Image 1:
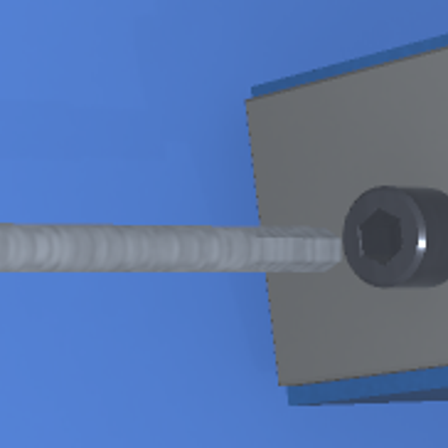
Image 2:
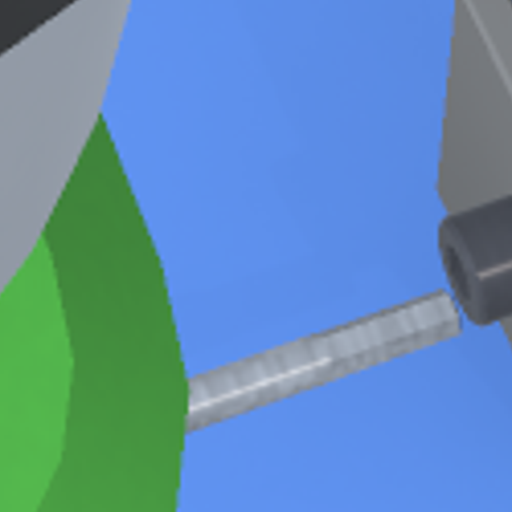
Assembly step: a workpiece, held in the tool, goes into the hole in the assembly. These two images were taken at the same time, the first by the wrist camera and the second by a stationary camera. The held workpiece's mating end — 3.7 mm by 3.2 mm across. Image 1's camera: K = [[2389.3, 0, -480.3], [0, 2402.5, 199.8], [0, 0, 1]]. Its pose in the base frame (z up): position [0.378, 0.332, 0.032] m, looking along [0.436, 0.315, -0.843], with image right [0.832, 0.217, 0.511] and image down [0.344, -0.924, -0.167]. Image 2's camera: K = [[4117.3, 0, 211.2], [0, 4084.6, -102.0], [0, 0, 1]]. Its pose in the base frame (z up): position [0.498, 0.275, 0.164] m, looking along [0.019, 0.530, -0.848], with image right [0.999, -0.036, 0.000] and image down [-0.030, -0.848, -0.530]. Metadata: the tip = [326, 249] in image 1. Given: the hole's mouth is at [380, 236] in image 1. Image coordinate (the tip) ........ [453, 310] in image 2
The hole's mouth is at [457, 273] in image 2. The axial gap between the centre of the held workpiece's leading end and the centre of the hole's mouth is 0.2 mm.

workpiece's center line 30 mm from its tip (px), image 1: [57, 248]
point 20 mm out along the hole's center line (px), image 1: [203, 233]
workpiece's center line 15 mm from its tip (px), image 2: [258, 380]
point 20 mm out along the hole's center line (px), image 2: [192, 367]
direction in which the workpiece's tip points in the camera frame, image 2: [0.93, -0.31, 0.20]
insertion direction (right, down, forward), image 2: [0.93, -0.31, 0.19]
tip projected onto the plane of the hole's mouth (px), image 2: [455, 309]
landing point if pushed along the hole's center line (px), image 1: [327, 249]
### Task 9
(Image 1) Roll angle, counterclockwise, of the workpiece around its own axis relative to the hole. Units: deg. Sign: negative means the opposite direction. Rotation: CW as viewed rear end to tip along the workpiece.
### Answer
-9
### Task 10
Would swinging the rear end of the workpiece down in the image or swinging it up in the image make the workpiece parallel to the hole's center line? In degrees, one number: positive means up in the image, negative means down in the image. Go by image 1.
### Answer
0
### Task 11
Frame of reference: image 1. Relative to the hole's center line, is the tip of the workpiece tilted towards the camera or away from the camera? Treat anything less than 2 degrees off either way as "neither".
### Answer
neither
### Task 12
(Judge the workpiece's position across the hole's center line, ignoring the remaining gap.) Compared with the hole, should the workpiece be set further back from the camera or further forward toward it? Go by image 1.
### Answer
Further forward
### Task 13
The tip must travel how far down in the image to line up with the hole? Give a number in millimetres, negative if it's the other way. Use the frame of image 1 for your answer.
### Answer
-1.1
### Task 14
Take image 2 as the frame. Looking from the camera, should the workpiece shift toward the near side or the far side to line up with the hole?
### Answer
Near side
